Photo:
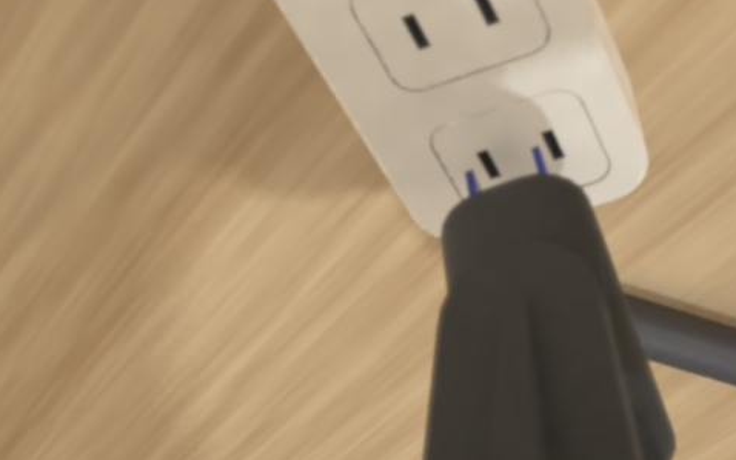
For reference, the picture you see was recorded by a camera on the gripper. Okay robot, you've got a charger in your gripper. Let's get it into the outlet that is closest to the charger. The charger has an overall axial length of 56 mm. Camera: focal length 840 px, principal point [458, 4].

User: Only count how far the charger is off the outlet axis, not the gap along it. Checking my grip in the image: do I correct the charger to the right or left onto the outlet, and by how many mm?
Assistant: Right, 2.6 mm
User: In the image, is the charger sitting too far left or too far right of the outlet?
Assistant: Left
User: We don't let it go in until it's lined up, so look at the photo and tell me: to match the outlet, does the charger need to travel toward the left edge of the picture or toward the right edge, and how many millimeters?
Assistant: Toward the right edge, 2.6 mm
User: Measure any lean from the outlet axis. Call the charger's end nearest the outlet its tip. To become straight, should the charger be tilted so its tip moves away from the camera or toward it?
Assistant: It should be tilted so its tip moves toward the camera.
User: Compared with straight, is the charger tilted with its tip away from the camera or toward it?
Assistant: It's tilted with its tip away from the camera.
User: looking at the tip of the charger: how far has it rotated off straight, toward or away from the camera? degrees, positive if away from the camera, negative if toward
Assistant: +3°
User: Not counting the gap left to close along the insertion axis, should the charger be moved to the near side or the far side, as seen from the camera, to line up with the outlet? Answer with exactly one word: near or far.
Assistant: near
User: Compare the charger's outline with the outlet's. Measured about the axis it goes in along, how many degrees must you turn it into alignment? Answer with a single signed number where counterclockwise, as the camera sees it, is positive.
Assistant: +4 degrees
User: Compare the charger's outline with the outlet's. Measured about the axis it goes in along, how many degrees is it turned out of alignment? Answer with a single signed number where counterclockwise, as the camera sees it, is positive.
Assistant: -4 degrees
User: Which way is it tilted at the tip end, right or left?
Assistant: left
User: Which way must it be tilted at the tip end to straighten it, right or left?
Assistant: right
